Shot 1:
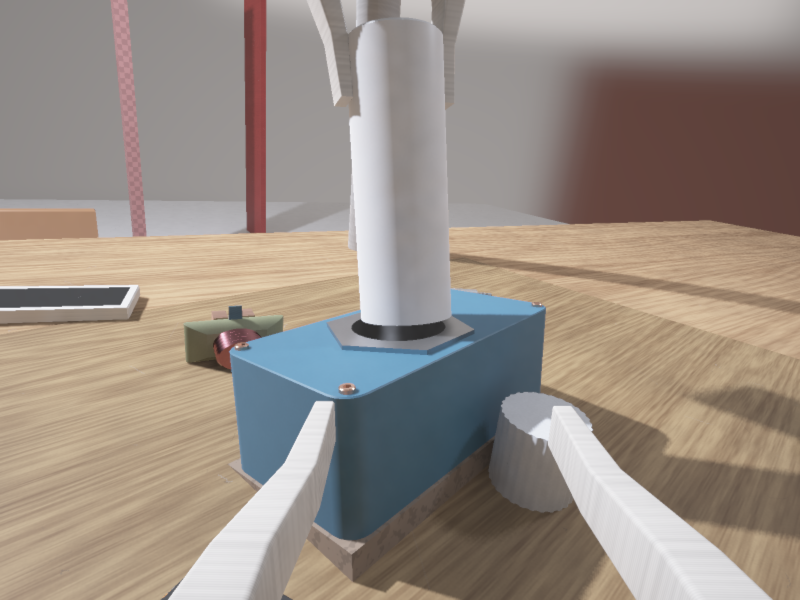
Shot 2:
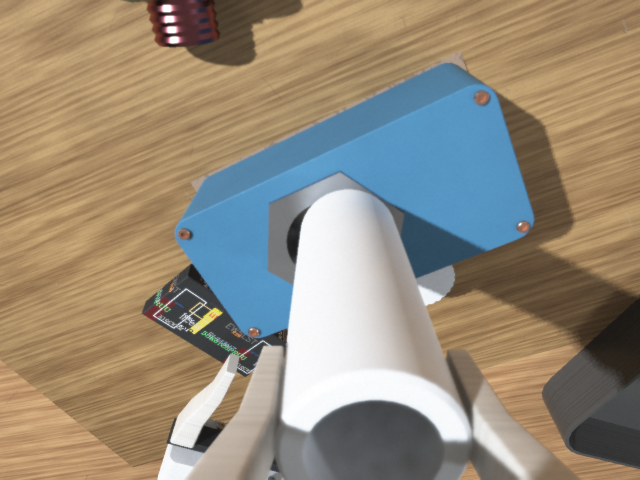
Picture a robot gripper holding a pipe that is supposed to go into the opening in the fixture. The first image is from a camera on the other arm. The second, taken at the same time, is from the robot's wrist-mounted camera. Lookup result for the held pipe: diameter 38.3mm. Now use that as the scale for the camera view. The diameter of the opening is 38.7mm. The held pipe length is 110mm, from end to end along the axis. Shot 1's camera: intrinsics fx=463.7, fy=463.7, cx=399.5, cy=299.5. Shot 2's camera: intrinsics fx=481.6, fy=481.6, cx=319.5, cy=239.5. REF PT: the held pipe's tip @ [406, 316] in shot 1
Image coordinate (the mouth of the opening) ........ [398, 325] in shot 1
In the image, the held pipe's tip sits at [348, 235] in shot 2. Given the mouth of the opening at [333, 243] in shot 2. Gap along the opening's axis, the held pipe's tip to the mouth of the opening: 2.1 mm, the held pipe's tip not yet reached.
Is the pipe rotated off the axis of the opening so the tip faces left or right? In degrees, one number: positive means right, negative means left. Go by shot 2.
0
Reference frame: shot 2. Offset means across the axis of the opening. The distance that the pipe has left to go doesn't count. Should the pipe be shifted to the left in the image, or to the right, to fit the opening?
It should be shifted to the left.
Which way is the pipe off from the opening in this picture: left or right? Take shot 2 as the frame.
right
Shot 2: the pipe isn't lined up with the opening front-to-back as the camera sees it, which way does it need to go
back, away from the camera
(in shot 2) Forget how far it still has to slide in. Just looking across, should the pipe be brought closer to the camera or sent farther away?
farther away
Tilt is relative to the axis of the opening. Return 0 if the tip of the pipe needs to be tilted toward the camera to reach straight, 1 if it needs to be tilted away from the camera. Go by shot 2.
0
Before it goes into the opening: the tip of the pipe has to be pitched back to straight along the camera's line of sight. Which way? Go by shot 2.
Toward the lens
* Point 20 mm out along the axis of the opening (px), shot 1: [397, 278]
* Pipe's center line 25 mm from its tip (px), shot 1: [403, 257]
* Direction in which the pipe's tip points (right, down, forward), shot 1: [0.05, 0.99, 0.15]
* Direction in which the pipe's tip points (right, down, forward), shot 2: [0.01, -0.39, 0.92]
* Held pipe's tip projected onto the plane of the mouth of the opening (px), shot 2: [347, 232]
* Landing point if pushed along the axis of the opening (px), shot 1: [406, 320]
